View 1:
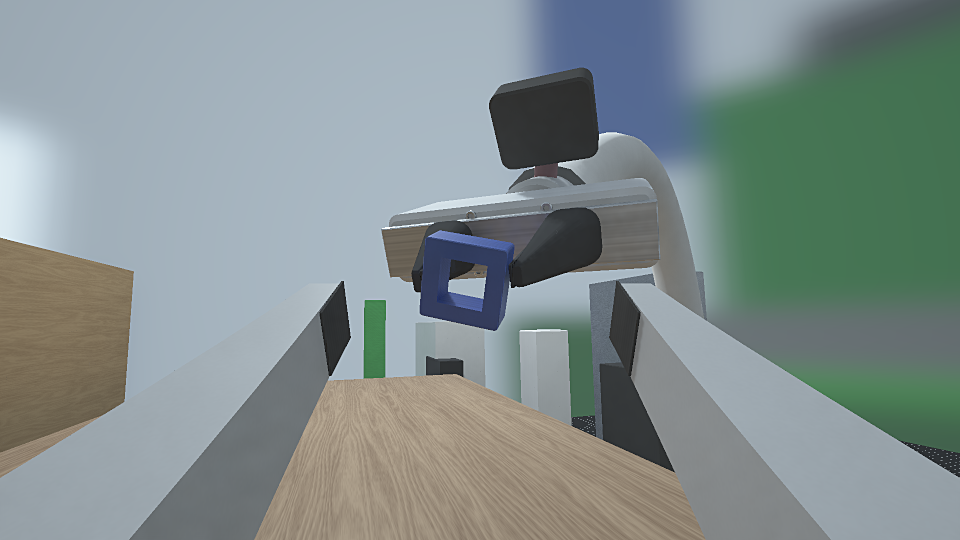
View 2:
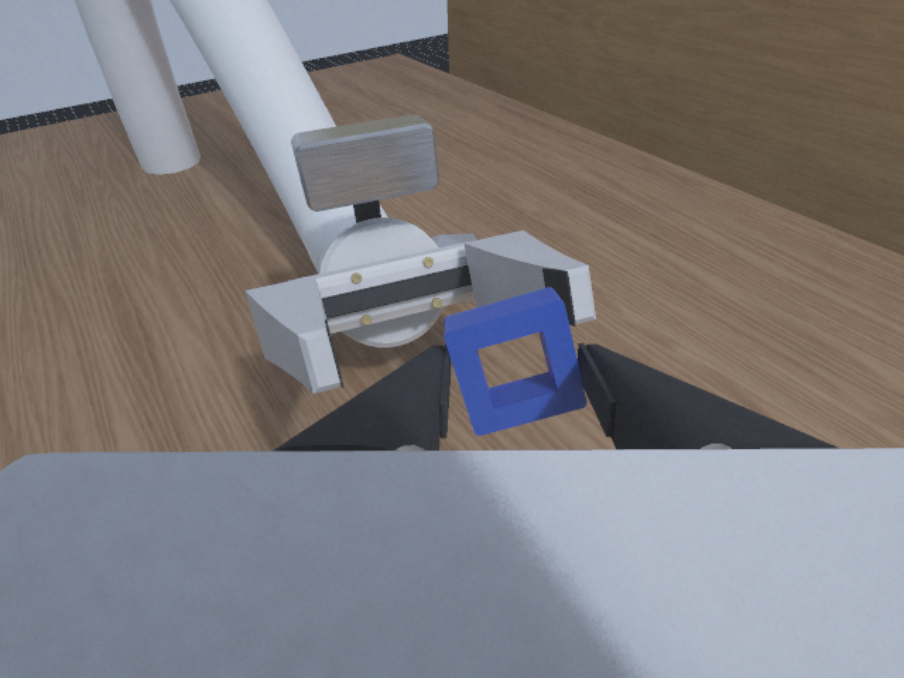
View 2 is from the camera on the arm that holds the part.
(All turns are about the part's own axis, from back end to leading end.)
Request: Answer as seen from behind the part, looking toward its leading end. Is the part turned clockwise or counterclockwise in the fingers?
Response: counterclockwise
